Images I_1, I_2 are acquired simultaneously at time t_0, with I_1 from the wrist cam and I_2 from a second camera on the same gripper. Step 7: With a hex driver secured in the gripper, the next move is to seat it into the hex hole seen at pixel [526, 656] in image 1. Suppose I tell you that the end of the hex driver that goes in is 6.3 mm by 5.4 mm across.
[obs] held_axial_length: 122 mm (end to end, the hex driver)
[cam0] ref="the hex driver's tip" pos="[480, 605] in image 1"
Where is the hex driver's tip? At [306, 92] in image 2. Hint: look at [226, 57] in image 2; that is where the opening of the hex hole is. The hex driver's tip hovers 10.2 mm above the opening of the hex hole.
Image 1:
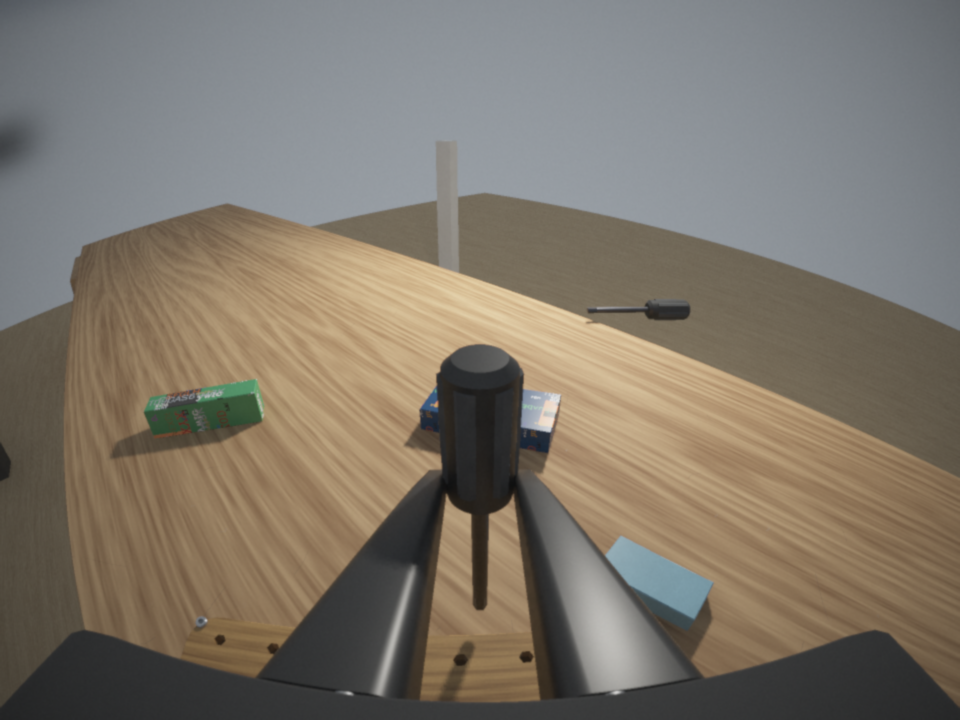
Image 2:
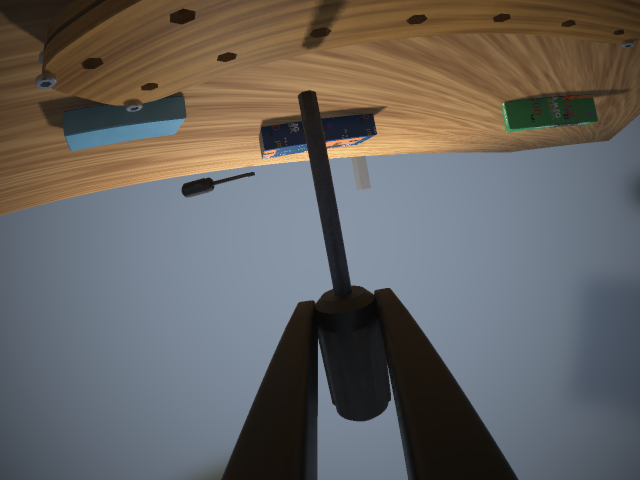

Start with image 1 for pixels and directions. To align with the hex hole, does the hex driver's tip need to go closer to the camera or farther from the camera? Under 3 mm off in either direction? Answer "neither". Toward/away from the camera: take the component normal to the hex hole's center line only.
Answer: closer
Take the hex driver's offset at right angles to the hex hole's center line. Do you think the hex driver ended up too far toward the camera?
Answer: No
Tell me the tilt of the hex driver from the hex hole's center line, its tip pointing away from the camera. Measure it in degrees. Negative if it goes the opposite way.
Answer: 0.0
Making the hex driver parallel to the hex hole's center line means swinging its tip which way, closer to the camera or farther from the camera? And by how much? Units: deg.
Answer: 0.0°
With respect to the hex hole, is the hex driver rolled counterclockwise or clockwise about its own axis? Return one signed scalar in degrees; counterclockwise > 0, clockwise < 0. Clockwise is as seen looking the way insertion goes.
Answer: -2.4
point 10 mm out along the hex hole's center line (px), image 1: [528, 647]
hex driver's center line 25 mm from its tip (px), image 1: [480, 574]
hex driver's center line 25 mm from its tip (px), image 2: [319, 163]
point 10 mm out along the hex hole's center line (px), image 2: [230, 87]
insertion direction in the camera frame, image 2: [-0.18, -0.97, -0.14]
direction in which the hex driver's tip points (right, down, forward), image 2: [-0.18, -0.97, -0.14]
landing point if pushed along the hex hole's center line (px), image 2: [301, 66]
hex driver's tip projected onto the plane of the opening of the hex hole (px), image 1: [480, 616]
